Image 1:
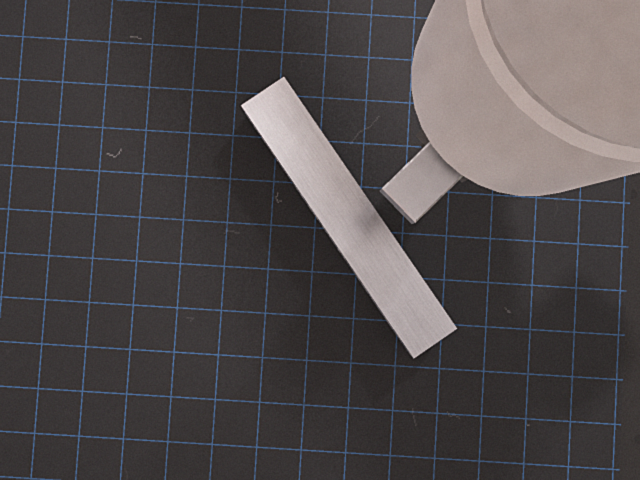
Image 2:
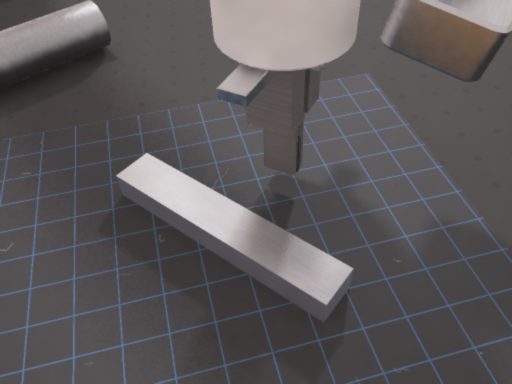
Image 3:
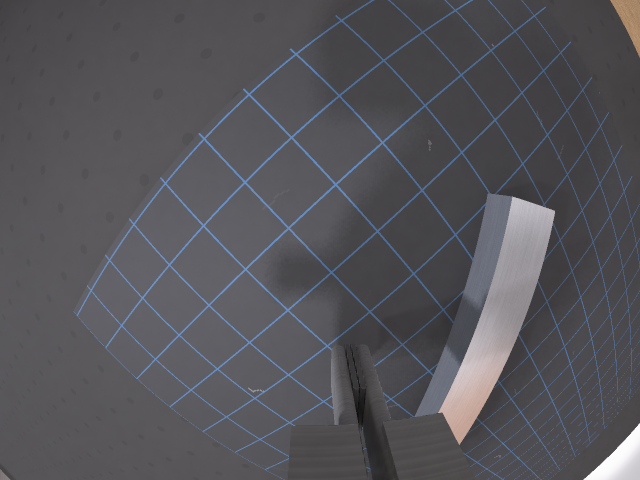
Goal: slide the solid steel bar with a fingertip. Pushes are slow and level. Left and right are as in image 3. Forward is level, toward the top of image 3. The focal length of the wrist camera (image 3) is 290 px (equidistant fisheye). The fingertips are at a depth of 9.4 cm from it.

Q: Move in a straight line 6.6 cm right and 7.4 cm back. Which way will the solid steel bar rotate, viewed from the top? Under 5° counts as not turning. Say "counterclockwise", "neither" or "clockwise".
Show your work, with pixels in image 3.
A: The push goes from [348, 365] to [461, 456].
In image 3, it goes mostly right.
The center of mass is at [471, 364]. Projected to the push's height, it's at [474, 368].
The push's line passes below the center of mass.
Pushing right, below the center of mass, turns it counterclockwise.
Answer: counterclockwise

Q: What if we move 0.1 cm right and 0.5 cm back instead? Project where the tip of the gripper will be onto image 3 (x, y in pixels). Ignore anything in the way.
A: [351, 376]

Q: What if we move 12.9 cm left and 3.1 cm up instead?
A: [19, 369]

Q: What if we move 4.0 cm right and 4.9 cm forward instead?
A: [474, 226]

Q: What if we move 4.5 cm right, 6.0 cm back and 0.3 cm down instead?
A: [430, 445]

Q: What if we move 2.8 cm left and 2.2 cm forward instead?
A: [263, 310]

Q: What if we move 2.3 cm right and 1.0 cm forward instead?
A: [414, 338]
